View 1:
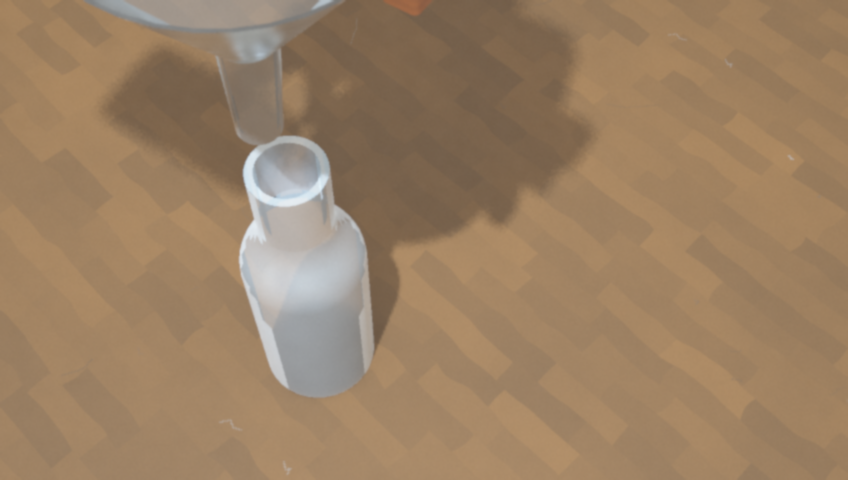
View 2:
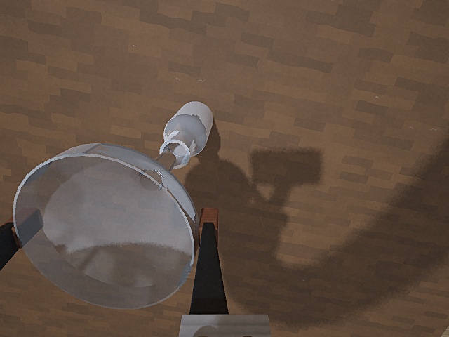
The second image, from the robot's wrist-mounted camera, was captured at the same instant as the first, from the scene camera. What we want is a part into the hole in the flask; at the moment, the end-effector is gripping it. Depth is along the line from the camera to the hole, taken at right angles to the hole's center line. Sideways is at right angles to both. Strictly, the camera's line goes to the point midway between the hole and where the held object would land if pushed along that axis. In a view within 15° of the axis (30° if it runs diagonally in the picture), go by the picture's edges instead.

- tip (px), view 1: (259, 125)
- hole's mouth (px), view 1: (286, 170)
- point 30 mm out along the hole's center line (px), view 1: (270, 89)
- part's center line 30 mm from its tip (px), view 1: (245, 32)
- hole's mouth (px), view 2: (174, 154)
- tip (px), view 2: (167, 159)
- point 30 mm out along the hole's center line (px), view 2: (163, 172)
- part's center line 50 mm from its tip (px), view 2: (133, 202)
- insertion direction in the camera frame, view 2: [0.04, -0.39, 0.92]
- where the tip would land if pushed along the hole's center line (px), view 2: (175, 147)
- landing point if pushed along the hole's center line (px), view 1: (272, 182)
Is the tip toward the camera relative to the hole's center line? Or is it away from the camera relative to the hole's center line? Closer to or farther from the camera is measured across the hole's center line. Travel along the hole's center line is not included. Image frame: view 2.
toward
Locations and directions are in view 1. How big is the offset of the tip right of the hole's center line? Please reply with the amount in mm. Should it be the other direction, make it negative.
-4
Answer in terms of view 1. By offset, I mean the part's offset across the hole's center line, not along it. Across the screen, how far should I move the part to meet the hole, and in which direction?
4 mm to the right
